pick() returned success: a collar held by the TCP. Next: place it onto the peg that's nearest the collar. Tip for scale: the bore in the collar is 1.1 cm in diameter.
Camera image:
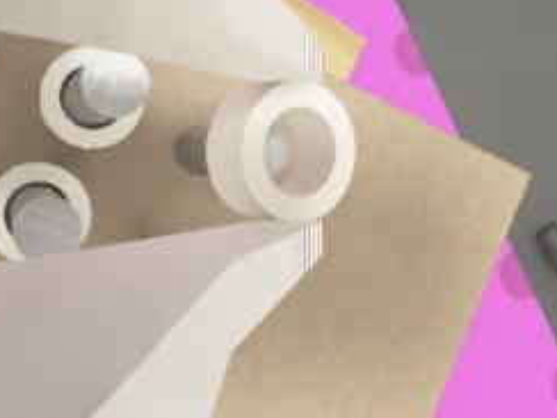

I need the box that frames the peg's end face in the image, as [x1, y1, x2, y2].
[225, 117, 288, 182]
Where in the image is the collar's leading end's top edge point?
(263, 82)
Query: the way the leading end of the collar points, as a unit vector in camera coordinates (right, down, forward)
[-0.61, -0.03, 0.80]
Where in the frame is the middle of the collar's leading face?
(262, 150)
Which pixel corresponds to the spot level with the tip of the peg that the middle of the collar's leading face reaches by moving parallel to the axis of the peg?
(238, 150)
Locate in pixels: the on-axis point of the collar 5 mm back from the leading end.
(285, 151)
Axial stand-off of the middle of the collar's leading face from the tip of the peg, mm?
Hard to tell from nearly end-on: about 4 to 19 mm. A side view would settle it.
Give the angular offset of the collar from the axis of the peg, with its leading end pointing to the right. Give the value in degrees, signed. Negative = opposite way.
-21
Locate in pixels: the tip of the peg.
(257, 149)
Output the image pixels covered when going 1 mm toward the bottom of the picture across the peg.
7.2
